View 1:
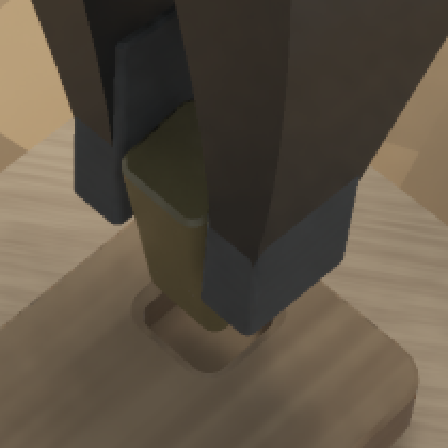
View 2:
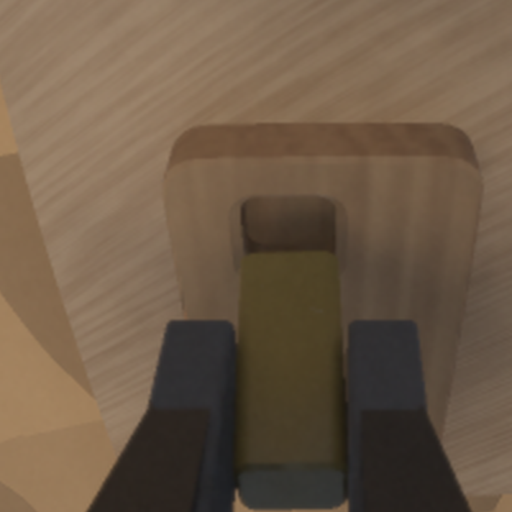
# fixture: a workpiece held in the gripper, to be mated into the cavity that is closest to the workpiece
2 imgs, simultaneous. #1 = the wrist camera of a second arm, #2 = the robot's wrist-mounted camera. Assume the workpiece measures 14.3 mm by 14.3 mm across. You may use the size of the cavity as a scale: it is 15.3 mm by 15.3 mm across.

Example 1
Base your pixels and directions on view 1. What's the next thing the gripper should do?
Tilt the workpiece's back end 5° to the right and 8° further from the camera, pivoting on its tip. Shift the workpiece 0.8 mm to the left. Then slide it straight in.
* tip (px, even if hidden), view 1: (215, 274)
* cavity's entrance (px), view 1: (208, 309)
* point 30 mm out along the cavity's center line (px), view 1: (211, 191)
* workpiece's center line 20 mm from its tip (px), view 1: (202, 210)
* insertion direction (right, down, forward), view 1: [-0.01, 0.58, 0.81]
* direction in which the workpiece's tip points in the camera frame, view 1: [0.08, 0.47, 0.88]
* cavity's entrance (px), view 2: (288, 241)
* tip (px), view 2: (290, 279)
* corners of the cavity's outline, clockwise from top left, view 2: (237, 203), (336, 202), (336, 276), (244, 277)
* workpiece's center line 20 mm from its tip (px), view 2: (291, 395)
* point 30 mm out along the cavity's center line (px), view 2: (282, 386)
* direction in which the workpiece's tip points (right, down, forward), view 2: [-0.04, -0.81, 0.59]
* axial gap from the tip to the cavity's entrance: 9.7 mm
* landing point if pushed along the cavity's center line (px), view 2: (292, 238)
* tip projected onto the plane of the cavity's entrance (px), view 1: (214, 309)
